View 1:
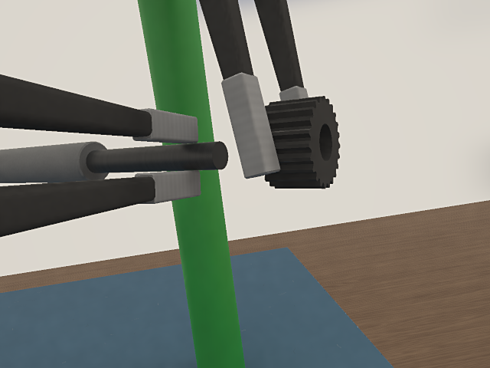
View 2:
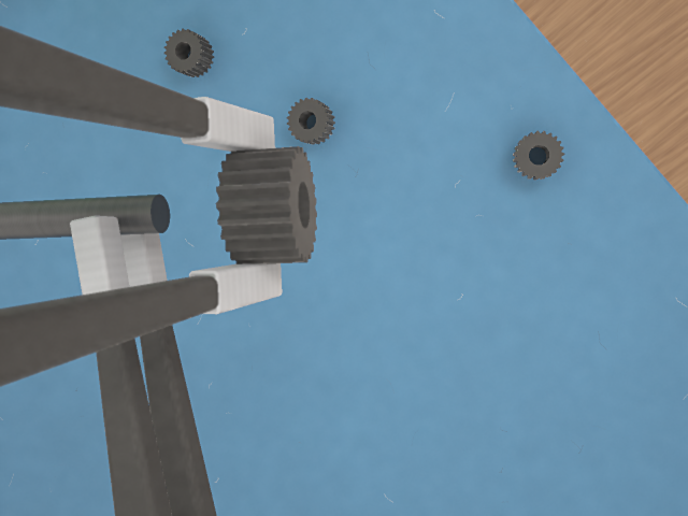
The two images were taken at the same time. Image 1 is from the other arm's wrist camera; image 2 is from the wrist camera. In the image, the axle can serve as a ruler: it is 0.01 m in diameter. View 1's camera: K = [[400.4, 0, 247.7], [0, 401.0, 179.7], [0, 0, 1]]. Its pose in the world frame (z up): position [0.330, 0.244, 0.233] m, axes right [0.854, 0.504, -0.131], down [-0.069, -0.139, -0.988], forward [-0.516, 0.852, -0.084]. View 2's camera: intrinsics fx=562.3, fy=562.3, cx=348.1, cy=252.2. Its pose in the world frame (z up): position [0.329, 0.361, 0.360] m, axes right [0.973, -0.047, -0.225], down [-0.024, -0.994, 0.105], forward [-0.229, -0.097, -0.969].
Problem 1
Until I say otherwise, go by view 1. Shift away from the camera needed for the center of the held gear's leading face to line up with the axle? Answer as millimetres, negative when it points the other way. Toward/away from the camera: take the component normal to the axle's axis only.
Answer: -0.4
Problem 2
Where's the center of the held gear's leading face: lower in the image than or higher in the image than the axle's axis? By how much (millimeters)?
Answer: Higher, 2.3 mm
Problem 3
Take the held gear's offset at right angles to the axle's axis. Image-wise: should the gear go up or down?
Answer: Down
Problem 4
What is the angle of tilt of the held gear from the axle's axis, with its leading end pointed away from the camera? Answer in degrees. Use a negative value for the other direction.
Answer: 0
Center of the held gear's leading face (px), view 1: [276, 145]
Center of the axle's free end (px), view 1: [220, 155]
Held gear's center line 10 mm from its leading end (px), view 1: [305, 143]
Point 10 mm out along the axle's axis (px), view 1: [245, 154]
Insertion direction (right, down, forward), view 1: [-0.86, 0.01, 0.51]
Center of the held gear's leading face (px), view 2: [238, 208]
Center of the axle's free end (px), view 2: [160, 213]
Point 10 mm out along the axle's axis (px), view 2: [197, 212]
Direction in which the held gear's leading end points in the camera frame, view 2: [-0.99, 0.04, 0.17]
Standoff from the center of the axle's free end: 21.8 mm
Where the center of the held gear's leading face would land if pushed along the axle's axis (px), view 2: [156, 212]
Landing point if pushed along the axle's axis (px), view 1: [220, 148]
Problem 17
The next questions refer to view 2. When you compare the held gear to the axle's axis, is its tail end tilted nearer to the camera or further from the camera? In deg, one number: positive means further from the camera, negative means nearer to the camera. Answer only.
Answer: 0
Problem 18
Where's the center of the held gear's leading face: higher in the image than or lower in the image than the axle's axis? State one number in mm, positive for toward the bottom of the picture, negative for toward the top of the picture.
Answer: -0.5
